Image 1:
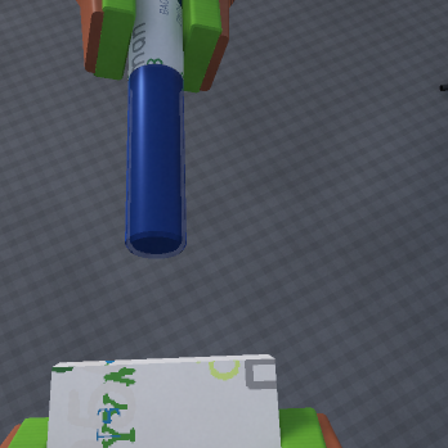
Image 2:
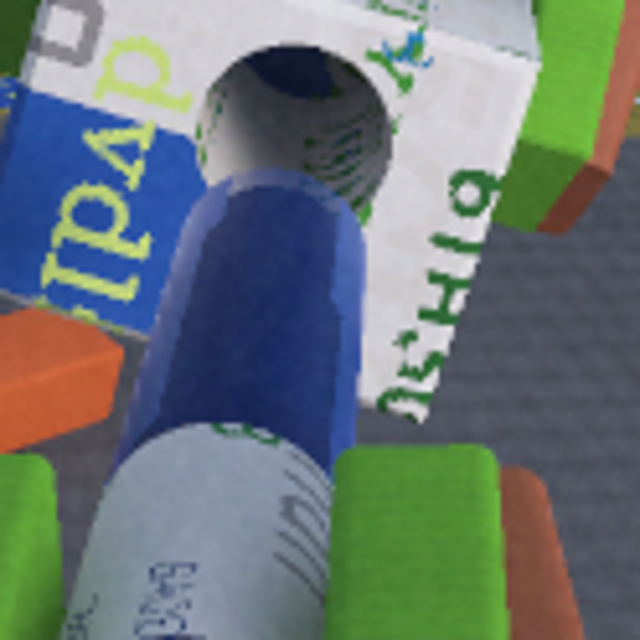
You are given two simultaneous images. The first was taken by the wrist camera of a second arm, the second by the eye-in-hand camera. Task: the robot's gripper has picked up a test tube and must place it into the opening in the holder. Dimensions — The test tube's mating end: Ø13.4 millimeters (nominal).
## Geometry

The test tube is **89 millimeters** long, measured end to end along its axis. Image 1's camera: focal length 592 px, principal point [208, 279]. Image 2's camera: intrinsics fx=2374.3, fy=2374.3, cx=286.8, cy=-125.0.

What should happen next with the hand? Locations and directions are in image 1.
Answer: It's lined up and straight, so slide it straight in.
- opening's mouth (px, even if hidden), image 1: [155, 371]
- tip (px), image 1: [155, 248]
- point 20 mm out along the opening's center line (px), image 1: [155, 278]
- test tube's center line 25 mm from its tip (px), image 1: [156, 149]
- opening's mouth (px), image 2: [293, 140]
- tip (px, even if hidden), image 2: [273, 254]
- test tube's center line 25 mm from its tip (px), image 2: [247, 396]
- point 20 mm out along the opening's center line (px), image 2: [279, 220]
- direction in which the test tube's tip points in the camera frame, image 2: [0.06, -0.19, 0.98]
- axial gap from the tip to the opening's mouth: 27 mm
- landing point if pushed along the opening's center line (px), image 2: [293, 140]
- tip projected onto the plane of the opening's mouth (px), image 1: [155, 371]
